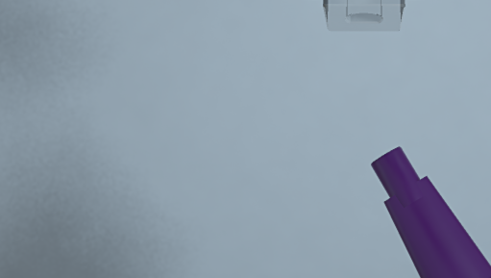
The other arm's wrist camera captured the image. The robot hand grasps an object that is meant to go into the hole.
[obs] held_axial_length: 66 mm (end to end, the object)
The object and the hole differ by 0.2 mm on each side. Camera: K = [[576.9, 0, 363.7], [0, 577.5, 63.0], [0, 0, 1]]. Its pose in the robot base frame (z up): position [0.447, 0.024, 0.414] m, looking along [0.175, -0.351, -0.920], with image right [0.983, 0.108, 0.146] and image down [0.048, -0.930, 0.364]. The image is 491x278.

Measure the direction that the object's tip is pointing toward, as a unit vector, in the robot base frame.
[-0.50, 0.64, -0.58]
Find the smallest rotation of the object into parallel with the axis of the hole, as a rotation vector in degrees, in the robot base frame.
[5, -18, -24]
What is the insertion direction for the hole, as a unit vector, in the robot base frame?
[0.00, 0.81, -0.59]
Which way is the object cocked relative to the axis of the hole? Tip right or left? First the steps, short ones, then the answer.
Tip at (385, 155)
20 mm back along its center line: (437, 243)
If it were straight, that would be at (386, 258)
The difference has a component of 52.0 px right
At about 5.13 px/mm, that's 52.0 / 5.13 = 10.1 mm
Its rear end leans asin(10.1 / 20) = 30° that way, so its tip points left
=> Left
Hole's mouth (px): (364, 19)
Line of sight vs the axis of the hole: 70°
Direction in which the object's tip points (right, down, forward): [-0.51, -0.83, 0.22]
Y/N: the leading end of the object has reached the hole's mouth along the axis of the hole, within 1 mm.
No
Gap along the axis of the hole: 28.9 mm
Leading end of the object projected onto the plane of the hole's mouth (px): (384, 20)
